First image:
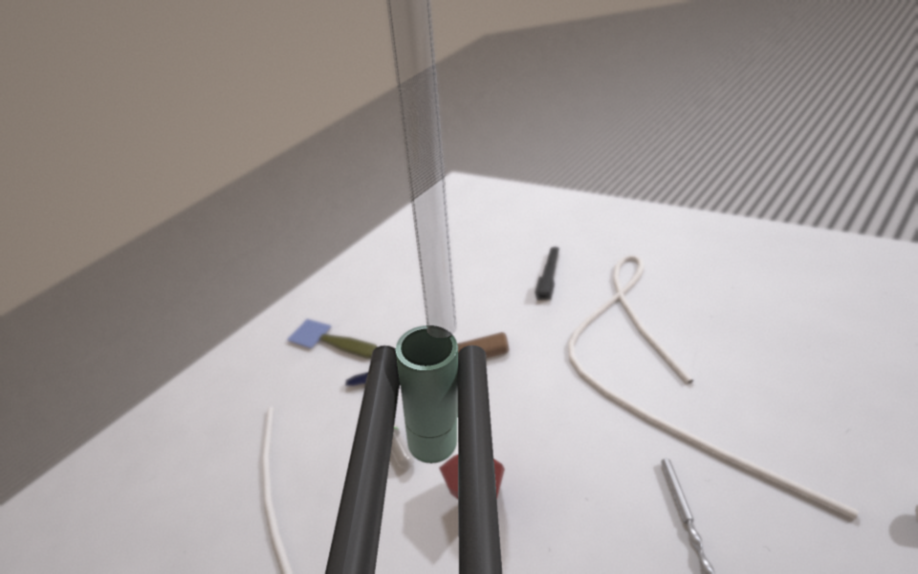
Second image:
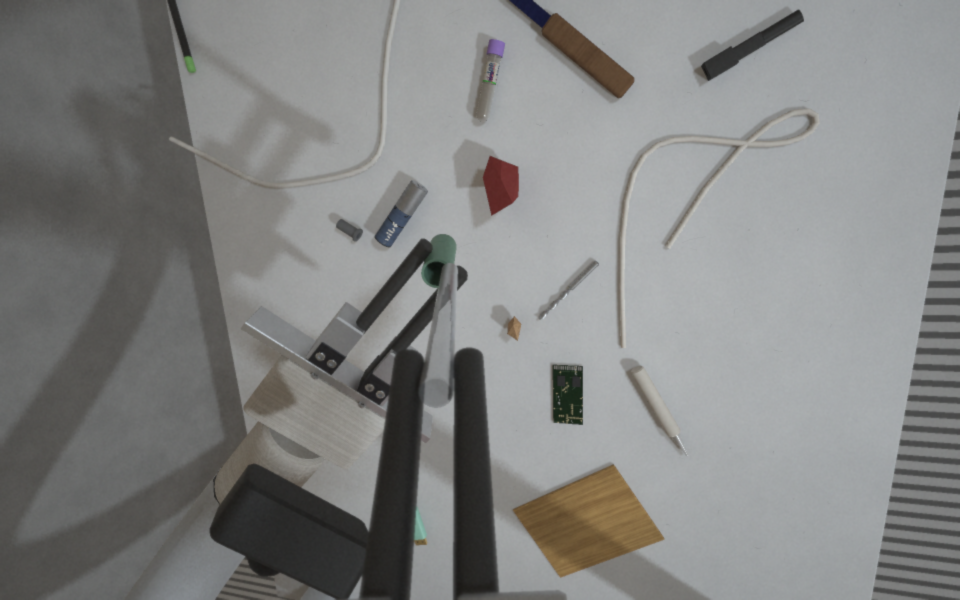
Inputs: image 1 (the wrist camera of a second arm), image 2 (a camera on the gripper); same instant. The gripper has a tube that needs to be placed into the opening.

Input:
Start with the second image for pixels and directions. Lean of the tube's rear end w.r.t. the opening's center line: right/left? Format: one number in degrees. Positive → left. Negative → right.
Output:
0
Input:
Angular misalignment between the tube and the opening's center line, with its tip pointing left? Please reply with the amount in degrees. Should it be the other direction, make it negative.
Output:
0
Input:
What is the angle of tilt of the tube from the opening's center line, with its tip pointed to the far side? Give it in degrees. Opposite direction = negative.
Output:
9
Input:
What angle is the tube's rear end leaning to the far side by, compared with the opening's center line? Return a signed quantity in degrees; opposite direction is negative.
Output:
-9
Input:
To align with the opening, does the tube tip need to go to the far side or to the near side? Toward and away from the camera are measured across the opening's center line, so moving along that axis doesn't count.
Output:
far side
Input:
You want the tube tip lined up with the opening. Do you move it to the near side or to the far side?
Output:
far side
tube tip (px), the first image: (442, 328)
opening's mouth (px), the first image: (426, 346)
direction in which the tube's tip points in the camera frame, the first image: [0.07, 0.86, 0.50]
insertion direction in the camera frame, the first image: [0.00, 0.78, 0.62]
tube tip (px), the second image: (449, 270)
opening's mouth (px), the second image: (436, 273)
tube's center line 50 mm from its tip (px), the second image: (447, 295)
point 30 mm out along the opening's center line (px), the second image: (431, 296)
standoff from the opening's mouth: 0.8 mm
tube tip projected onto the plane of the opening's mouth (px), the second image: (449, 270)
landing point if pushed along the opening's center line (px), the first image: (442, 330)
